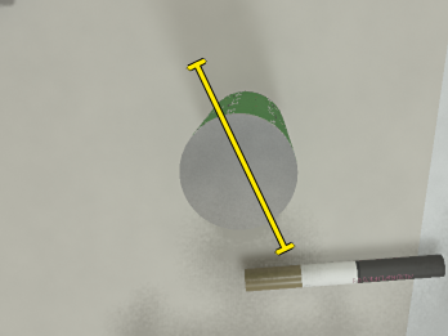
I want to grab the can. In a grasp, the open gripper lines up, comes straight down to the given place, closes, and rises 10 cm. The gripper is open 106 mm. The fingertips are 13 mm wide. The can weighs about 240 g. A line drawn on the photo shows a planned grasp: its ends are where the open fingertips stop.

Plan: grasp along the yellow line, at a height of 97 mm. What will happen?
It's held firmly, and lifts cleanly.
